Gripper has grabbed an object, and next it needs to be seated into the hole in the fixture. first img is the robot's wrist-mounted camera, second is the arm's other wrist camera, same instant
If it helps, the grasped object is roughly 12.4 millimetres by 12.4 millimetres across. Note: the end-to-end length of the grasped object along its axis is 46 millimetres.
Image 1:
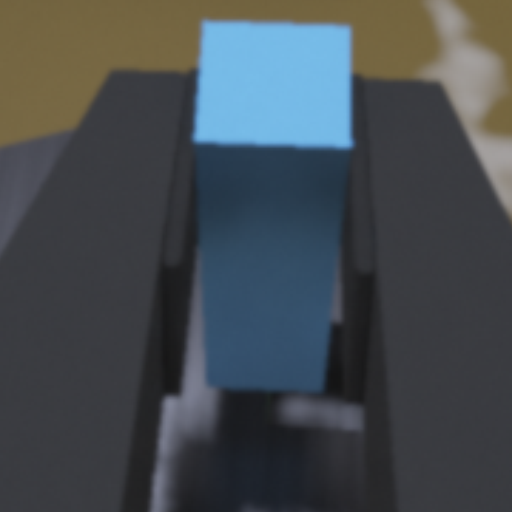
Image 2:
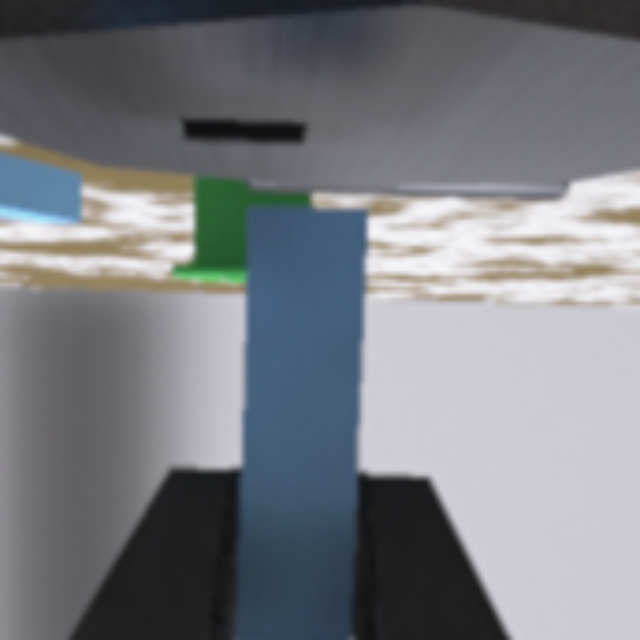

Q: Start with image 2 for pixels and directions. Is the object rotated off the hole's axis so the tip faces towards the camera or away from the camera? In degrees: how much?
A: 1 degree away
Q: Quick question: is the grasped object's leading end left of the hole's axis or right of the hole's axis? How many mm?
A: 7.3 mm right
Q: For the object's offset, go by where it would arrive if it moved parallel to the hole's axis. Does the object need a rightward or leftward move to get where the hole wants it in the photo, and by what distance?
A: Leftward, 7.3 mm
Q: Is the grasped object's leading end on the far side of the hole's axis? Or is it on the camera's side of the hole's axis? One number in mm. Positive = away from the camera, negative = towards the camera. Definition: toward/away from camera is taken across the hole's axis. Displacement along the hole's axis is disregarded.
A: -0.2
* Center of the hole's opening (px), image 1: [329, 374]
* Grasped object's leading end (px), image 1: [265, 337]
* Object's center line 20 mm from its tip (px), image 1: [269, 244]
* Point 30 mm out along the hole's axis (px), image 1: [346, 236]
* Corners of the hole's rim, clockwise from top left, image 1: [276, 319], [388, 327], [385, 431], [268, 422]
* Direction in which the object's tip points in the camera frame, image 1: [0.00, 0.57, 0.82]
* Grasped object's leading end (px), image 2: [308, 214]
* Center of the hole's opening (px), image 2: [242, 132]
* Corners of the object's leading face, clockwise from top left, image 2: [248, 205], [369, 208], [363, 223], [253, 220]
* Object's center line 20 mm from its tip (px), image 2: [301, 401]
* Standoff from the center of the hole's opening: 8.3 mm
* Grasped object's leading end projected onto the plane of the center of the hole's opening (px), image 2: [311, 134]
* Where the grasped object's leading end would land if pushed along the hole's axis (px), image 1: [264, 371]
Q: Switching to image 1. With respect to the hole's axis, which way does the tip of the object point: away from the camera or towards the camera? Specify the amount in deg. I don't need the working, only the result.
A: 1 degree away
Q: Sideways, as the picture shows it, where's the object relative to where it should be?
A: Too far left
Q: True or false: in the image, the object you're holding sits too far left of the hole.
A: True
